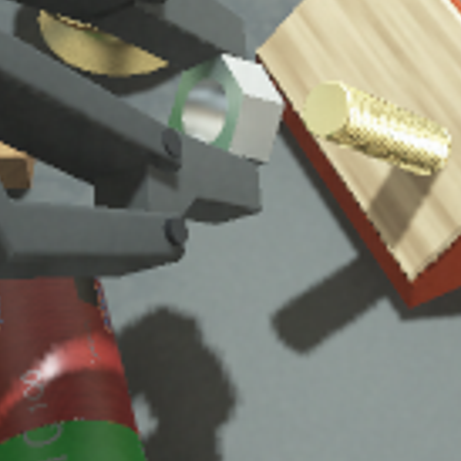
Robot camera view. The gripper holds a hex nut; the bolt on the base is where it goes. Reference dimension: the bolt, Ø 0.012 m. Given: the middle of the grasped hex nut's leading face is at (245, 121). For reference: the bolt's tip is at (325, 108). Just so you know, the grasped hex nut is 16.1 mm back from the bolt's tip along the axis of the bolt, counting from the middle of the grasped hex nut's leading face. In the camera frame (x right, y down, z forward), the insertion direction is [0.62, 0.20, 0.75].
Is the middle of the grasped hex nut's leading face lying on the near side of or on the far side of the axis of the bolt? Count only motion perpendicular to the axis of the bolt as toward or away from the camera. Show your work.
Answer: Leading end at (245, 121), bolt at (325, 108)
Gap along the axis ≈ 16.1 mm
Pushed straight on, it lands at (296, 139)
Its miss has a component of 16.8 px to the far side
Scale that way ≈ 3.96 px/mm
Offset = 16.8 / 3.96 = 4.2 mm
=> Far side
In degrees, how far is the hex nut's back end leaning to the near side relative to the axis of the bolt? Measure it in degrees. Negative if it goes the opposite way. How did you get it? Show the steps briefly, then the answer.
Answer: If it were straight, the hex nut would be seen about 41° from end-on
It's seen about 49° from end-on
Its back end leans 49 - 41 = 8° to the far side, so its leading end points to the near side
=> -8
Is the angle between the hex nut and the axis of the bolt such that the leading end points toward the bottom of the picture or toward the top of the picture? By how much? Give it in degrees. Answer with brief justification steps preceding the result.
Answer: Leading end at (245, 121)
10 mm back along its center line: (205, 112)
If it were straight, that would be at (211, 109)
The difference has a component of 4.9 px toward the bottom of the picture
At about 5.44 px/mm, that's 4.9 / 5.44 = 0.9 mm
Its back end leans asin(0.9 / 10) = 5° that way, so its leading end points toward the top of the picture
=> Up, 5°
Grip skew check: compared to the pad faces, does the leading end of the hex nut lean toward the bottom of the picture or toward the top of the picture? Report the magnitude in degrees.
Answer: 0°
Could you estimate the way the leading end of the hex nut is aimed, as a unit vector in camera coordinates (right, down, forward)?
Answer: [0.74, 0.15, 0.65]
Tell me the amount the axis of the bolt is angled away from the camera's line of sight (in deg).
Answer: 38°
